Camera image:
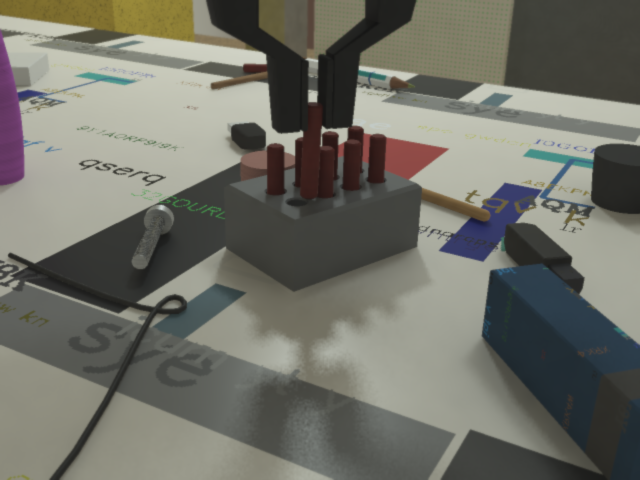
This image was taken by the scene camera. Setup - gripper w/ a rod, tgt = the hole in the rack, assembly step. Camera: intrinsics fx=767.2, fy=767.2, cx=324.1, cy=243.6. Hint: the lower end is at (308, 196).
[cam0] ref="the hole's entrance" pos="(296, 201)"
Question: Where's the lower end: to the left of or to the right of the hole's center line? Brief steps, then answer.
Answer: Lower end at (308, 196), hole at (296, 201)
Gap along the axis ≈ 1.4 mm
Pushed straight in, it lands at (308, 200)
Its miss has a component of 11.8 px right
Scale that way ≈ 2.75 px/mm
Offset = 11.8 / 2.75 = 4.3 mm
So: right

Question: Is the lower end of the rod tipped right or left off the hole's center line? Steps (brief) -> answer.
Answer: Lower end at (308, 196)
30 mm back along its center line: (313, 116)
If it were straight, that would be at (309, 116)
The difference has a component of 3.3 px right
At about 2.88 px/mm, that's 3.3 / 2.88 = 1.1 mm
Its tail end leans asin(1.1 / 30) = 2° that way, so its lower end points left
So: left

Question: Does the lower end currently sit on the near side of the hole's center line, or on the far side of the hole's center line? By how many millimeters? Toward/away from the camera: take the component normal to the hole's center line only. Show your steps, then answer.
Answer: Lower end at (308, 196), hole at (296, 201)
Gap along the axis ≈ 1.4 mm
Pushed straight in, it lands at (308, 200)
Its miss has a component of 1.7 px to the far side
Scale that way ≈ 1.04 px/mm
Offset = 1.7 / 1.04 = 1.6 mm
So: far side, 1.6 mm
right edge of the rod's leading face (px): (315, 197)
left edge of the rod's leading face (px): (301, 196)
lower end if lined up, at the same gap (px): (296, 198)
